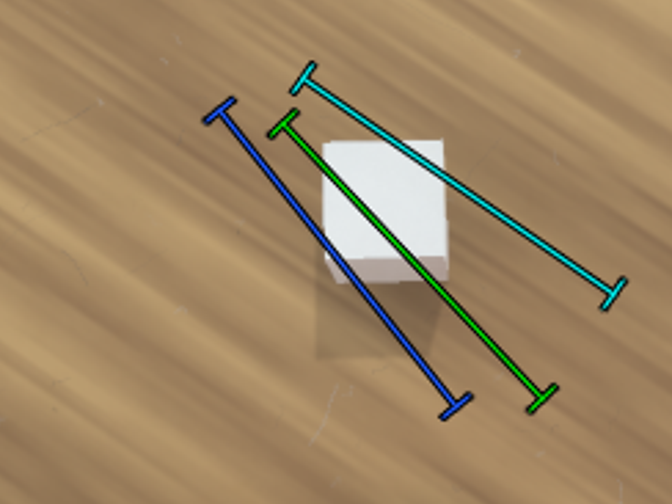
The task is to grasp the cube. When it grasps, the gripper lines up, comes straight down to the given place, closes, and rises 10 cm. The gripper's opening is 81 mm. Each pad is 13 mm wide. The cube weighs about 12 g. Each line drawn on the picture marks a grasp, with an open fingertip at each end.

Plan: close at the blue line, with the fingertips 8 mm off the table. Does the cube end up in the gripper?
No.
